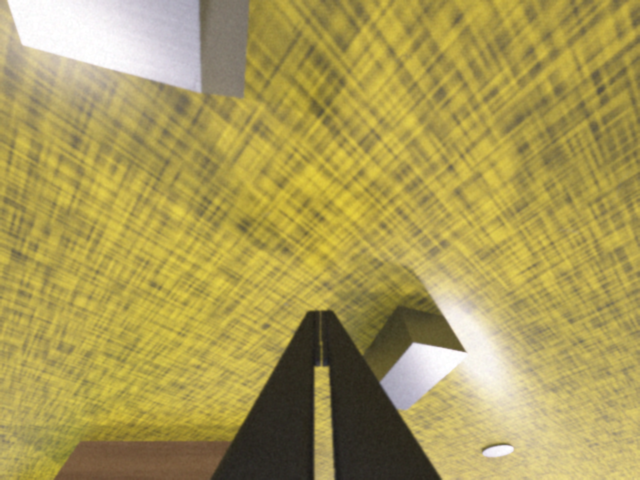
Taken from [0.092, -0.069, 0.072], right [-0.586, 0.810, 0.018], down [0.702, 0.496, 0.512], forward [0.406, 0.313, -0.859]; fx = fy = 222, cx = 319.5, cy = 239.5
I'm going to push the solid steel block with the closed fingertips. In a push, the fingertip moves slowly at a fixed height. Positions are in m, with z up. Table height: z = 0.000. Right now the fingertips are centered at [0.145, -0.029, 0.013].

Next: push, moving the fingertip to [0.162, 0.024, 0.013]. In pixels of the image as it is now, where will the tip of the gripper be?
[388, 374]

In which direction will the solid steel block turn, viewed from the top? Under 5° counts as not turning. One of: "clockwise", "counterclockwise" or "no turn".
counterclockwise

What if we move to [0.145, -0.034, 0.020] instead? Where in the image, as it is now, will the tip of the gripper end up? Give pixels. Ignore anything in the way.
[308, 322]

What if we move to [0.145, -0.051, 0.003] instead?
[272, 268]

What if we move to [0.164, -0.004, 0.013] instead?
[338, 358]

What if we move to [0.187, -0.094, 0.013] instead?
[106, 307]
